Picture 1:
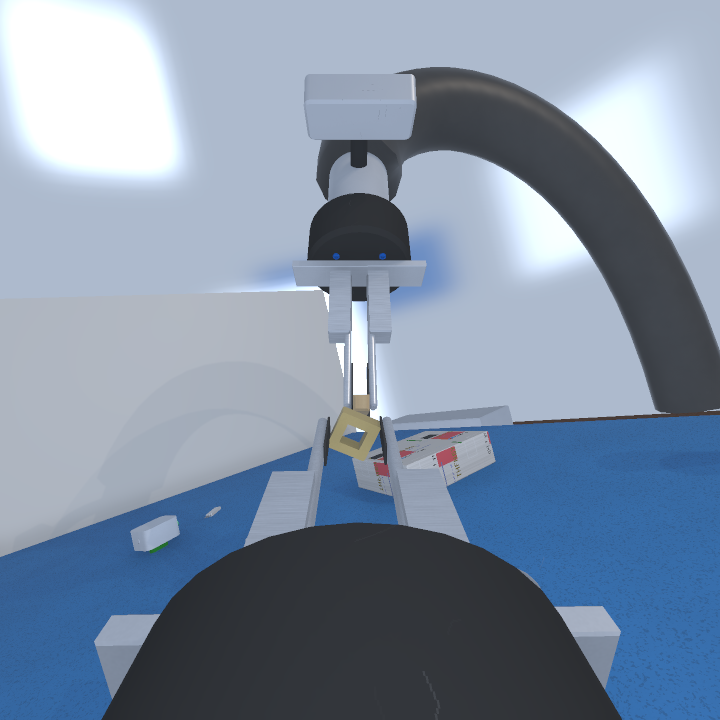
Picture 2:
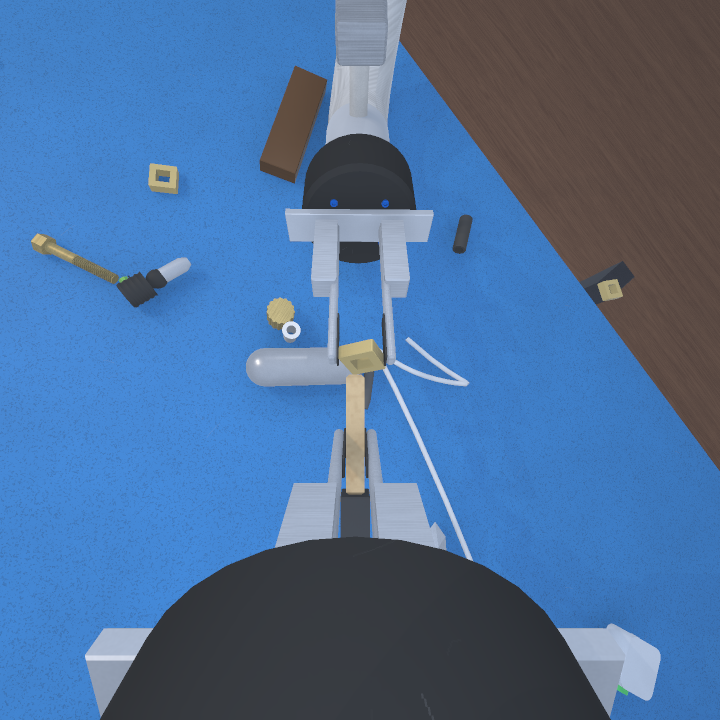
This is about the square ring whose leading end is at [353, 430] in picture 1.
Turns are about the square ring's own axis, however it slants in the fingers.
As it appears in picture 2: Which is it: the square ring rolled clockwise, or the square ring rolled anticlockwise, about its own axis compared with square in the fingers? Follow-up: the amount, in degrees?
Anticlockwise, 25°
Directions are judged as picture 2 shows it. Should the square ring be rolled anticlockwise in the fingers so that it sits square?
No
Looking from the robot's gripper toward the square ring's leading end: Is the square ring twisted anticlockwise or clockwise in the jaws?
Clockwise
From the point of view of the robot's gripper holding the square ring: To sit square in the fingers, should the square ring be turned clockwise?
No
